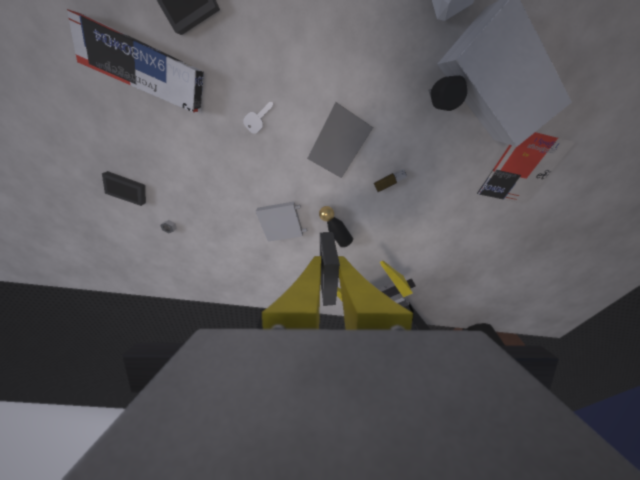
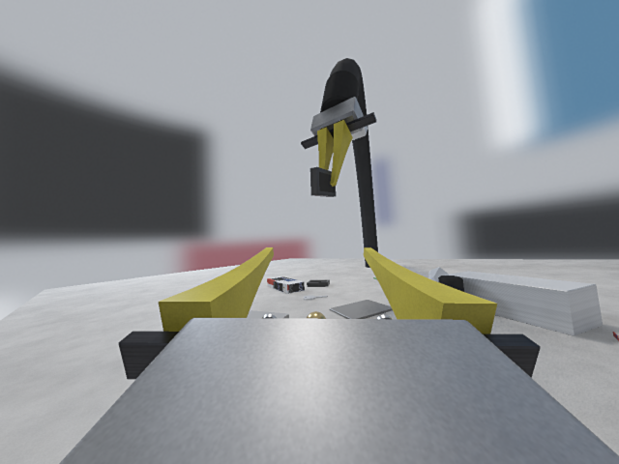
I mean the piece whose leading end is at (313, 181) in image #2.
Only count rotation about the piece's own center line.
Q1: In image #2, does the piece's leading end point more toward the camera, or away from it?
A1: Toward

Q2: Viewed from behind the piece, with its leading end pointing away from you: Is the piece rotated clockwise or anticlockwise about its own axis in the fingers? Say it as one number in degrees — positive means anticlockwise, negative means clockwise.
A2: +6

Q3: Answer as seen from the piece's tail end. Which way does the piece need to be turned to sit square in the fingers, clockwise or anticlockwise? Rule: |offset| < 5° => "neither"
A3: Clockwise

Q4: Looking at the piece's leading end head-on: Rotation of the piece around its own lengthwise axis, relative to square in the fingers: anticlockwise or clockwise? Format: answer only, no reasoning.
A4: Clockwise
